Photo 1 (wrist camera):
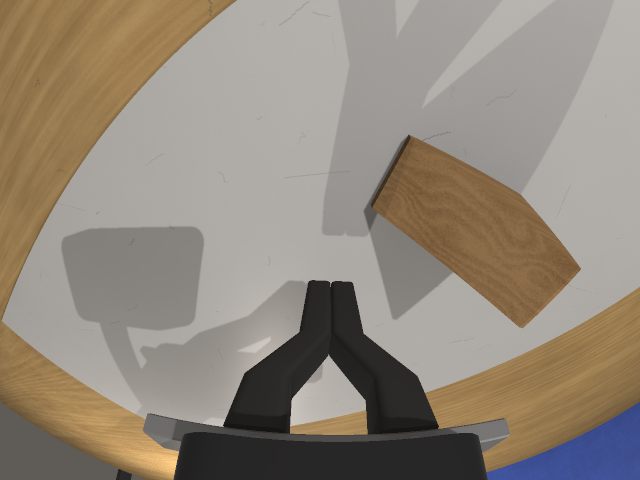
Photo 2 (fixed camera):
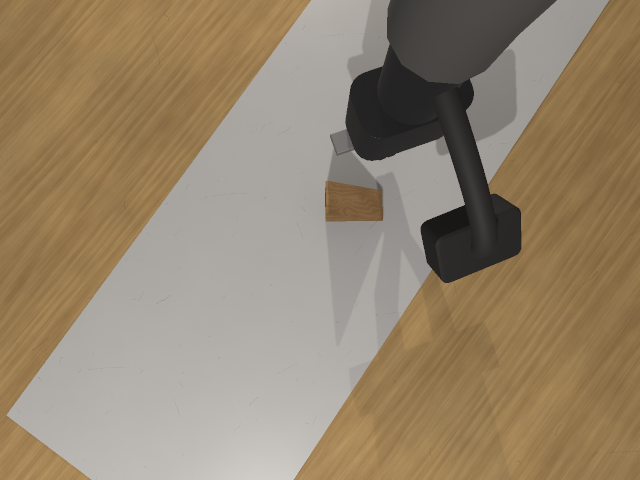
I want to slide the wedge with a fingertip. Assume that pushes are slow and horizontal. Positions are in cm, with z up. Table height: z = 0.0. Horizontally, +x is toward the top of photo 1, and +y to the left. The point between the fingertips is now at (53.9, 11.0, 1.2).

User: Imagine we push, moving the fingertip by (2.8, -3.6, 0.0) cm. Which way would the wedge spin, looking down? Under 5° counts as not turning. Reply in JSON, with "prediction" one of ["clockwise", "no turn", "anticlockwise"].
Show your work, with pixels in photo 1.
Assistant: The push goes from (329, 296) to (442, 236).
In photo 1, it goes mostly right.
The center of mass is at (482, 228).
The push's line passes above the center of mass.
Pushing right, above the center of mass, turns it clockwise.
Answer: {"prediction": "clockwise"}

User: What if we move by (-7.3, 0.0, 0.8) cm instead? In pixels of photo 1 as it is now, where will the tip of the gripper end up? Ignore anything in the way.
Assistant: (326, 397)

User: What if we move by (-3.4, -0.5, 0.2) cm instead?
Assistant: (338, 350)

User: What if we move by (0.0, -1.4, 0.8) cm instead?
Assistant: (369, 313)
